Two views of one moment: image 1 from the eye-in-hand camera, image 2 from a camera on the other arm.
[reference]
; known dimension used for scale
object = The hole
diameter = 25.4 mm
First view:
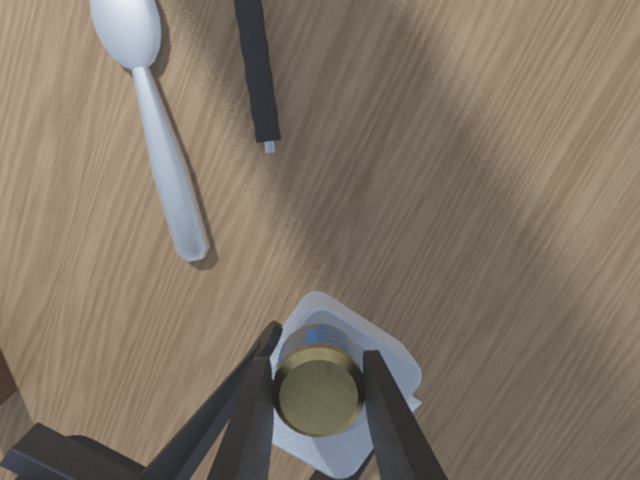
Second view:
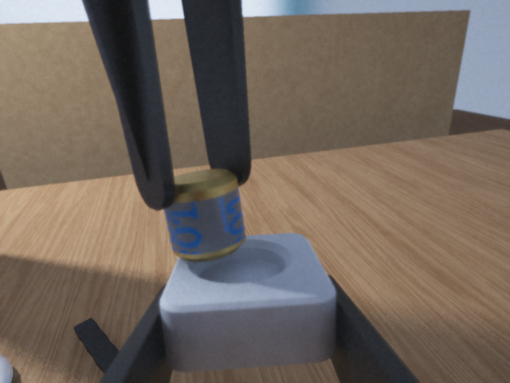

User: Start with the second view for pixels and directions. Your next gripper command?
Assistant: Tilt the held workpiece's tail end 5.6° right, pivoting on its leading end. Move the held workpiece 8.2 mm right and 5.9 mm to the near side. Then slide it straight in.

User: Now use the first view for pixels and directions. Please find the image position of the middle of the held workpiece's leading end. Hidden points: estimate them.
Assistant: (318, 359)

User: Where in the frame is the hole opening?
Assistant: (331, 387)

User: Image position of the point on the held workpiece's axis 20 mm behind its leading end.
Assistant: (318, 393)

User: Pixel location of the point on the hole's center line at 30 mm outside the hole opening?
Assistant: (349, 455)

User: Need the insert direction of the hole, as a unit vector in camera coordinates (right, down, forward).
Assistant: [-0.10, -0.15, 0.98]

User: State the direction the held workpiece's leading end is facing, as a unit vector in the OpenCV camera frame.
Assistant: [-0.01, -0.11, 0.99]

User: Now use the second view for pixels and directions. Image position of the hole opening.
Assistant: (240, 258)

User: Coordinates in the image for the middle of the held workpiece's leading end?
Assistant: (210, 248)

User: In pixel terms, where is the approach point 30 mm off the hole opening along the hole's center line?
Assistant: (234, 152)

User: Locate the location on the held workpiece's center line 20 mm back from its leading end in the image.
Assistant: (198, 183)

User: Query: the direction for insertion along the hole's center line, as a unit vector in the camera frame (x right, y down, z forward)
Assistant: [0.04, 0.97, 0.22]

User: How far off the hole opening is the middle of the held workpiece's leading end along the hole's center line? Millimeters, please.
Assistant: 1.4 mm

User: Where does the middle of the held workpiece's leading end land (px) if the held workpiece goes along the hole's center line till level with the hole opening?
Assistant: (211, 252)

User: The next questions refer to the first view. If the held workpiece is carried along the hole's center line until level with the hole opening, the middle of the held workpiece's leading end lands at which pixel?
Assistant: (317, 357)

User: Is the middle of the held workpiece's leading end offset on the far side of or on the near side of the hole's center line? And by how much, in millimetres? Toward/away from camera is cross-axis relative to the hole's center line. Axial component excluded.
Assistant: Near side, 9.9 mm

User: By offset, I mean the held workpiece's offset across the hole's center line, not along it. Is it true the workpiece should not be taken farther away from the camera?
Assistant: No

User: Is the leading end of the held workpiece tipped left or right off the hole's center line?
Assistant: Right

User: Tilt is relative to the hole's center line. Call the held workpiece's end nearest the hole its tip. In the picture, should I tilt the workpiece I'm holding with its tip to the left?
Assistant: Yes
